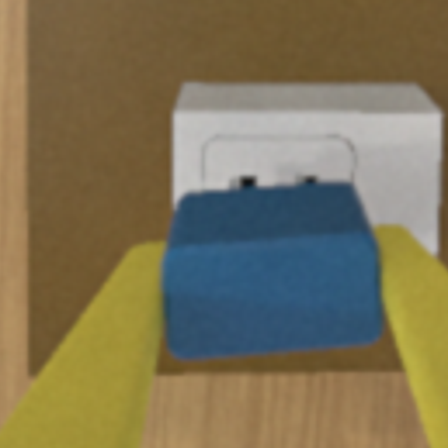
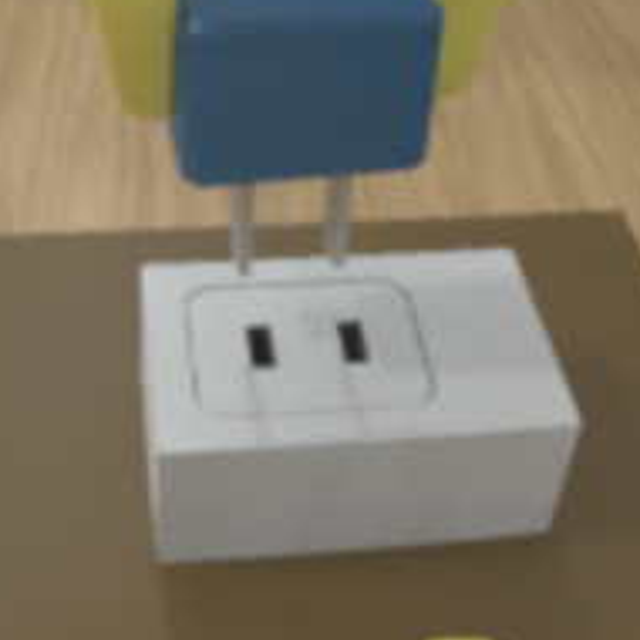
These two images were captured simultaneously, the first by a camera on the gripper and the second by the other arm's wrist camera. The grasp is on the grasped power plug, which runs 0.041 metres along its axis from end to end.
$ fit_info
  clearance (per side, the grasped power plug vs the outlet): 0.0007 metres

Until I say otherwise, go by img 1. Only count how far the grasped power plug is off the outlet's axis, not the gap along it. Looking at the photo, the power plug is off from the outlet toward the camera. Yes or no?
Yes
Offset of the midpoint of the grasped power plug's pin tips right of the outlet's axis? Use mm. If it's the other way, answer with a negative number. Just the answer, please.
-2.1
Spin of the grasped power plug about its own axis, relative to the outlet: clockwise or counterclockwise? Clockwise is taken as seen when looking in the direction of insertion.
counterclockwise
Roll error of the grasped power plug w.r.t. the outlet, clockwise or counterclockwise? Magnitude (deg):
counterclockwise, 4.4°
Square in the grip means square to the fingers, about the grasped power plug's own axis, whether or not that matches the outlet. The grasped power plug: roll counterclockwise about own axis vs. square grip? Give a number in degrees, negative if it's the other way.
-0.2
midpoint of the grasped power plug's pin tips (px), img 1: (266, 190)
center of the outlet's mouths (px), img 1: (277, 195)
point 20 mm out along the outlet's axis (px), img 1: (282, 240)
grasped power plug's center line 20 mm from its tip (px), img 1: (269, 235)
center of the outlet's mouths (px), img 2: (307, 344)
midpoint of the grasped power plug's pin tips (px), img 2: (287, 259)
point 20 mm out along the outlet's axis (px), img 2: (318, 230)
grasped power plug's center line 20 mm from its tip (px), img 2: (295, 134)
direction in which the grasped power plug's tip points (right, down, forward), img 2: [-0.03, 0.81, 0.58]
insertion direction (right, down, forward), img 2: [-0.03, 0.80, 0.60]
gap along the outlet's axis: 10.7 mm
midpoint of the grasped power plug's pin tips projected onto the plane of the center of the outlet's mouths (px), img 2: (282, 317)
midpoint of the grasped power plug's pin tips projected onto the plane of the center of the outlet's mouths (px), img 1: (265, 170)
